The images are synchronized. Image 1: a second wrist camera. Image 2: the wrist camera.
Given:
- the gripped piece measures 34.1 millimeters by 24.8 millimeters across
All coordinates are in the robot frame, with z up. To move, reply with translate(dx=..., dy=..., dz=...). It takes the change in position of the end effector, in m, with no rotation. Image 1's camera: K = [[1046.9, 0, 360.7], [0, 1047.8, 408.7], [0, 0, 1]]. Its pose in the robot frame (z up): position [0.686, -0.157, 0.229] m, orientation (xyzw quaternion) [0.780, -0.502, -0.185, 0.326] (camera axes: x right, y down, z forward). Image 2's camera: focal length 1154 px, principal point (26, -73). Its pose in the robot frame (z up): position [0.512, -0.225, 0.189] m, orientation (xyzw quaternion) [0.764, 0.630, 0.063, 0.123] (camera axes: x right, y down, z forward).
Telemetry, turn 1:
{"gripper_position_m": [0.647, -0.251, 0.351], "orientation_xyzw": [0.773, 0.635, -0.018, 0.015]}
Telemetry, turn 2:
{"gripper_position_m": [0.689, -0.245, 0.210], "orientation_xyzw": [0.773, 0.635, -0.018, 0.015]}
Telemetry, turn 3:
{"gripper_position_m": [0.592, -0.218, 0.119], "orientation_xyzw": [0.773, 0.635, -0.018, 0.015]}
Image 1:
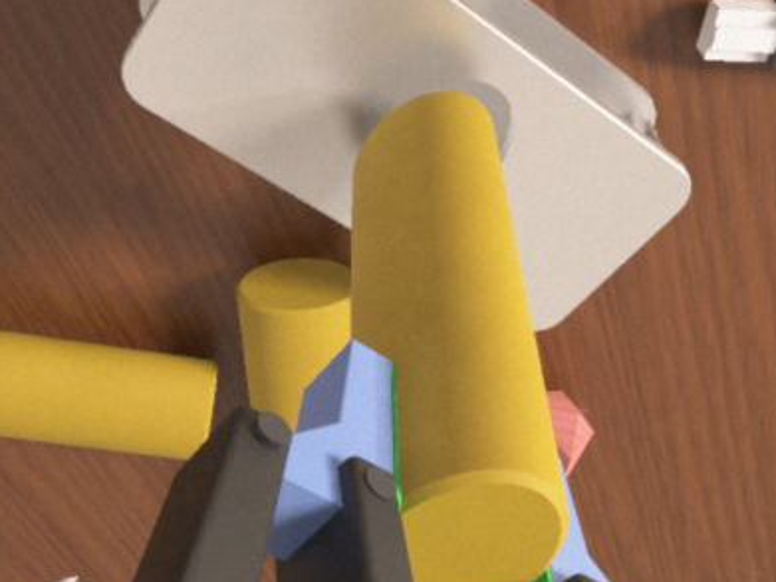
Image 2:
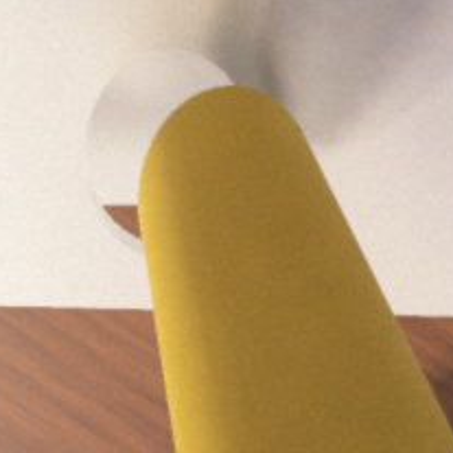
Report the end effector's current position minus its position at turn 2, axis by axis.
[-0.097, 0.027, -0.091]
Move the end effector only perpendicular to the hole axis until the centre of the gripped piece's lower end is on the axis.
translate(dx=-0.001, dy=-0.007, dz=0.000)
